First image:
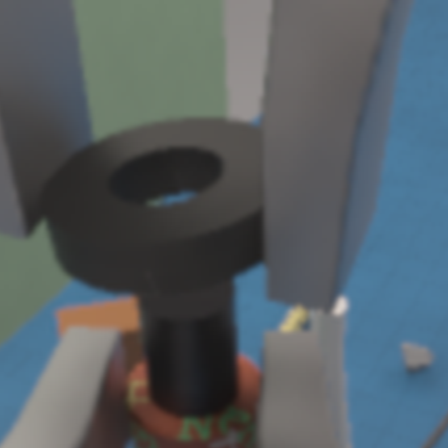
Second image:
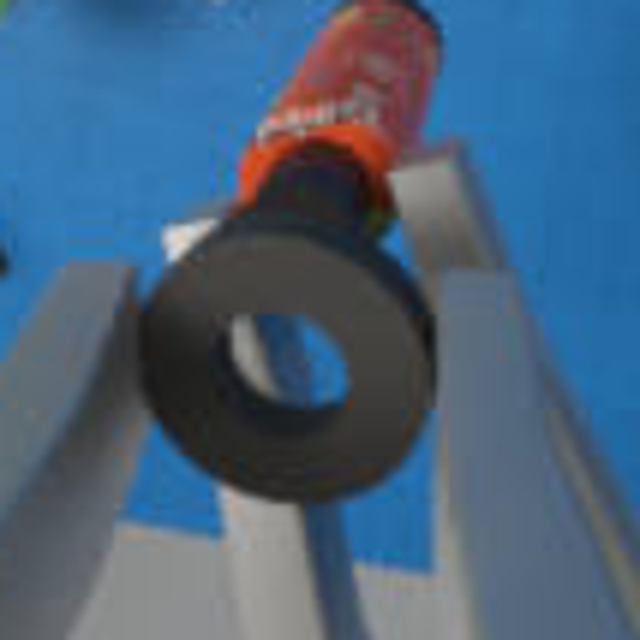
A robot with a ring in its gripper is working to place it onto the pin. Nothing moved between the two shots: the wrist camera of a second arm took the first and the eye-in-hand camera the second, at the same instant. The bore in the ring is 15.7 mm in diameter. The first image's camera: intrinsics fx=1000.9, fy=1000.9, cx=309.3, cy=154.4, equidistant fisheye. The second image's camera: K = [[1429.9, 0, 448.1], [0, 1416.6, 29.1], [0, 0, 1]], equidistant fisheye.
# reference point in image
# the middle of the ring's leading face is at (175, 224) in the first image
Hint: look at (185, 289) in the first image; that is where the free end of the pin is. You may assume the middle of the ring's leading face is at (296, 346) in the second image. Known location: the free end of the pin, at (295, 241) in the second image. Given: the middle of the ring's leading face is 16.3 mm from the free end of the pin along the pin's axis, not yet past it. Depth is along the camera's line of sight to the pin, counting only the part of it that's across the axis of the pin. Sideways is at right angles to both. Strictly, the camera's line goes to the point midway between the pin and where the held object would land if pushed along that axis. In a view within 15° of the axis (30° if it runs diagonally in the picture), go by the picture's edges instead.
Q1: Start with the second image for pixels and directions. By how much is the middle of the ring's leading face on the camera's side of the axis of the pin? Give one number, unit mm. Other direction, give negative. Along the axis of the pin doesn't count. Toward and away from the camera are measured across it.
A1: -5

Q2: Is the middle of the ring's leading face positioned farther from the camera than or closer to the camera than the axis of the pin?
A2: farther

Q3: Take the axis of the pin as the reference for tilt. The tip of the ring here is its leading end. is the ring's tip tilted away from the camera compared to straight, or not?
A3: no

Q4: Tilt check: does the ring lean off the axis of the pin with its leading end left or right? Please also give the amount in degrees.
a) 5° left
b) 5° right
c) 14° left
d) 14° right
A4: b

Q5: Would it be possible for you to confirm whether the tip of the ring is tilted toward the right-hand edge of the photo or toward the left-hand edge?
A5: It is tilted toward the right-hand edge.

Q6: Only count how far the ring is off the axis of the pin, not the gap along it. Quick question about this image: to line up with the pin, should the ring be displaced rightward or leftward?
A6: It should be displaced leftward.

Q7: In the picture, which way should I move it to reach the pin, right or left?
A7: left
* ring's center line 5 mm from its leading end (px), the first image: (169, 192)
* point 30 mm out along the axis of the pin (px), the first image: (171, 109)
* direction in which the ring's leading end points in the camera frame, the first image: [0.10, 0.88, 0.46]
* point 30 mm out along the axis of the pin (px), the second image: (249, 343)
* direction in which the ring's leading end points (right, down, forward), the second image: [0.16, -0.22, 0.96]
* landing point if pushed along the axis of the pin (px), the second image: (317, 291)
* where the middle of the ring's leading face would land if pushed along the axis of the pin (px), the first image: (184, 319)
